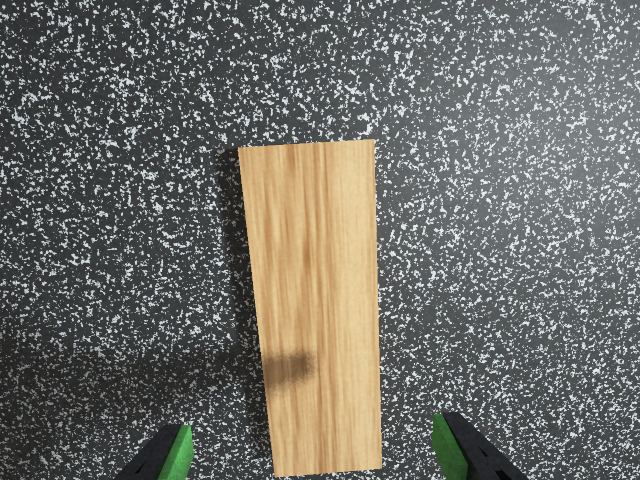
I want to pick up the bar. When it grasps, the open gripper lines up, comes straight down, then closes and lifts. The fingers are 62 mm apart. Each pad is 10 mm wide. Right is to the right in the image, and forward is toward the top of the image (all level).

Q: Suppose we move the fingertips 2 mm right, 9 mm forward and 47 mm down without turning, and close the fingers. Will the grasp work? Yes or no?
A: Yes
